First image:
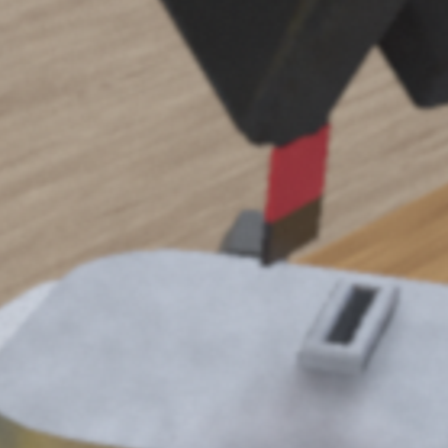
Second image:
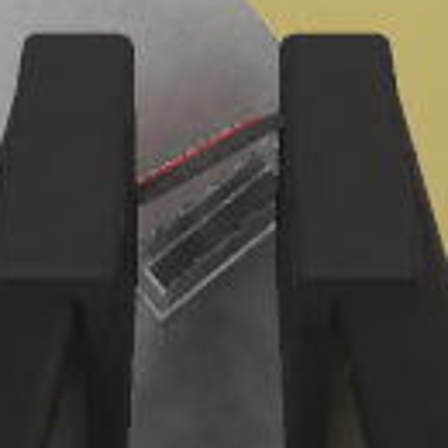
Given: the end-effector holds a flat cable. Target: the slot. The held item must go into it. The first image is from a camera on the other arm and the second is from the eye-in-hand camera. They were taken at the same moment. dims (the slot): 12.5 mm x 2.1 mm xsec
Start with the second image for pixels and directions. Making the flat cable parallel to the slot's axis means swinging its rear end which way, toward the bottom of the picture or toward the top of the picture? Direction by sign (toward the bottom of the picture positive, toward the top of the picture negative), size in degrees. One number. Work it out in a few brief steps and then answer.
Tip at x=184, y=159
30 mm back along its center line: x=220, y=156
If it were straight, that would be at x=178, y=190
The difference has a component of 33.8 px toward the top of the picture
At about 16.56 px/mm, that's 33.8 / 16.56 = 2.0 mm
Its rear end leans asin(2.0 / 30) = 4° that way, so its tip points toward the bottom of the picture
Answer: +4

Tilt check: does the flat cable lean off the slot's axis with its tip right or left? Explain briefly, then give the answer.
Tip at x=184, y=159
30 mm back along its center line: x=220, y=156
If it were straight, that would be at x=178, y=190
The difference has a component of 41.9 px right
At about 16.26 px/mm, that's 41.9 / 16.26 = 2.6 mm
Its rear end leans asin(2.6 / 30) = 5° that way, so its tip points left
Answer: Left

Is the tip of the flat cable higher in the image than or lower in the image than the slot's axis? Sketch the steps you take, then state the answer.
Tip at x=184, y=159, slot at x=217, y=228
Gap along the axis ≈ 4.3 mm
Pushed straight in, it lands at x=184, y=156
Its miss has a component of 72.4 px toward the top of the picture
Scale that way ≈ 12.83 px/mm
Offset = 72.4 / 12.83 = 5.6 mm
Answer: Higher

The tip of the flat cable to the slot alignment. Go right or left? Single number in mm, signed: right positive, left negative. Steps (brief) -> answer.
Tip at x=184, y=159, slot at x=217, y=228
Gap along the axis ≈ 4.3 mm
Pushed straight in, it lands at x=184, y=156
Its miss has a component of 32.8 px left
Scale that way ≈ 12.58 px/mm
Offset = 32.8 / 12.58 = 2.6 mm
Answer: +2.6

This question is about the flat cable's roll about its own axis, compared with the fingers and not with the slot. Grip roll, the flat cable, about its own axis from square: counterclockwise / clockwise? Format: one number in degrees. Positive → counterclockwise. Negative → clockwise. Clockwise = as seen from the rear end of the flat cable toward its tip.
+29

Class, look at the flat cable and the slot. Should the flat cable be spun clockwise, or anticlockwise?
anticlockwise

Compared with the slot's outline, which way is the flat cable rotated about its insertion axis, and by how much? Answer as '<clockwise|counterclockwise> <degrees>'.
clockwise 10

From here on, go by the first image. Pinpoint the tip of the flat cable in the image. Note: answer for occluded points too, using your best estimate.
x=289, y=252

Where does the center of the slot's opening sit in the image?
x=351, y=314

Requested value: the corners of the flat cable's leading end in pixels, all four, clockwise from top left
x=259, y=266, x=310, y=236, x=319, y=238, x=268, y=268

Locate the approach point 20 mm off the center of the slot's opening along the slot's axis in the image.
x=373, y=84

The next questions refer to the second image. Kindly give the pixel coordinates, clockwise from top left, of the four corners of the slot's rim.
x=147, y=268, x=270, y=168, x=287, y=189, x=163, y=290

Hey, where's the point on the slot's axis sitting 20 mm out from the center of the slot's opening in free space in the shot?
x=219, y=258

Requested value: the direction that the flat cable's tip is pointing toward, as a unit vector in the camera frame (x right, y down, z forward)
[-0.09, 0.20, 0.98]

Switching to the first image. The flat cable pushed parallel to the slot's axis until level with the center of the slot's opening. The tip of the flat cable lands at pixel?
x=286, y=297
